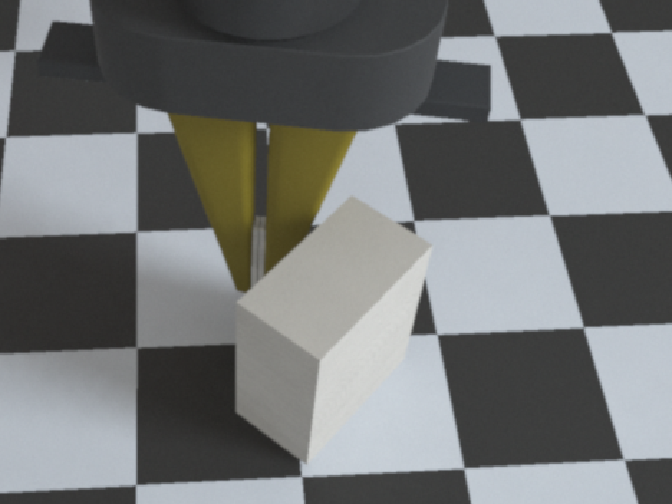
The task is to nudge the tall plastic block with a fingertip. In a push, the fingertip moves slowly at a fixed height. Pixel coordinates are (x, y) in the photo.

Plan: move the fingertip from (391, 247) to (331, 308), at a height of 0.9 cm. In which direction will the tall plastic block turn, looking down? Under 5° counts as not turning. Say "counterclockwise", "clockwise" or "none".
counterclockwise
